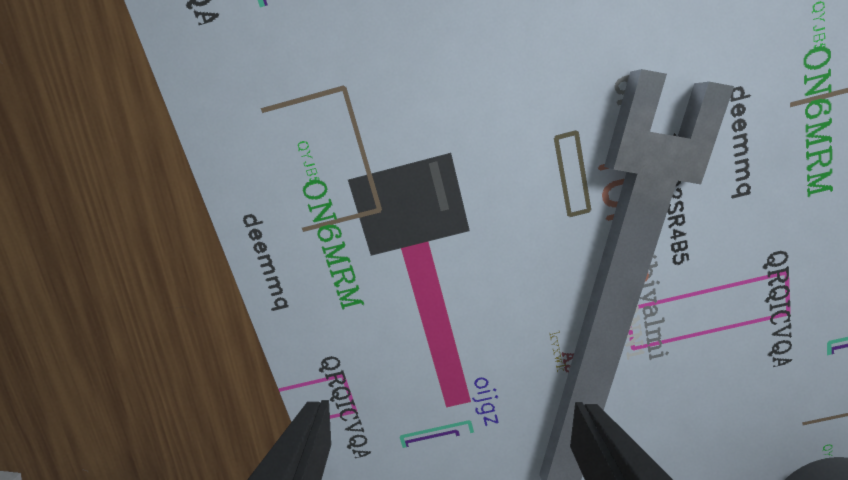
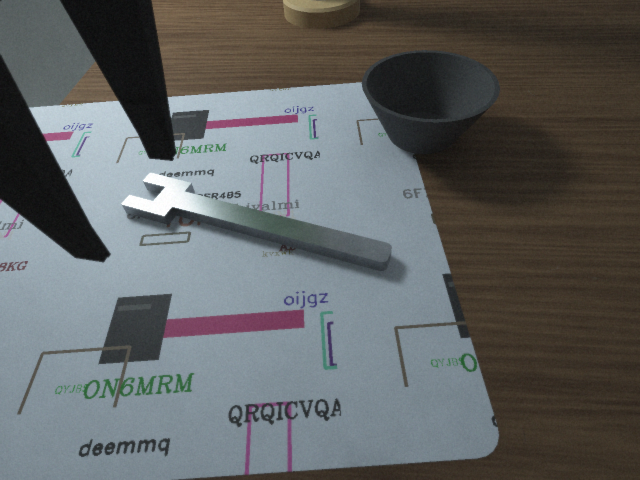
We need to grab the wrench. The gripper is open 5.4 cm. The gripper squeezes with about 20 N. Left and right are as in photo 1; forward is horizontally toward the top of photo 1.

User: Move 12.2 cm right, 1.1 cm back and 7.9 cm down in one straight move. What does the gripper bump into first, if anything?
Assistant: Nothing

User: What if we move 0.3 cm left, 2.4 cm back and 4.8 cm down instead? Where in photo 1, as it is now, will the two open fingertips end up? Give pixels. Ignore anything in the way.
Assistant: [354, 387] and [512, 389]

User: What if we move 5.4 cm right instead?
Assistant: [572, 421] and [813, 423]

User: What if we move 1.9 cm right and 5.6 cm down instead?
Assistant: [417, 315] and [574, 316]

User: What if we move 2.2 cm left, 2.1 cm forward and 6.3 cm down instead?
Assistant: [299, 250] and [454, 251]

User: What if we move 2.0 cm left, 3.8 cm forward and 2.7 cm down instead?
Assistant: [264, 225] and [472, 227]

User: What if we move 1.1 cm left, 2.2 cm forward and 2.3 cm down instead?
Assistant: [301, 292] and [509, 293]
